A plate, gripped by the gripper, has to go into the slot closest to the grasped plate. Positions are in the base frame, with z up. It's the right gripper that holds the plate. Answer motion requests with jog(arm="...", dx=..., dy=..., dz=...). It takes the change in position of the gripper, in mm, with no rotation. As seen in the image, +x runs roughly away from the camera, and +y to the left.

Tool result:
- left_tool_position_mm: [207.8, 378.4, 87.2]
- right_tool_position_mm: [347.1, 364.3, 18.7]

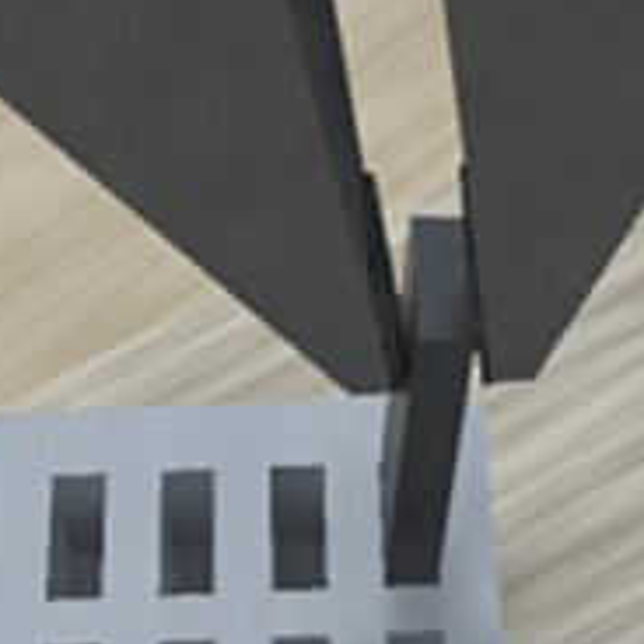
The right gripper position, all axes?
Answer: [347.1, 364.3, 18.7]
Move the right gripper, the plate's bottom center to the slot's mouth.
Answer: jog(arm="right", dx=0.0, dy=0.1, dz=-1.8)
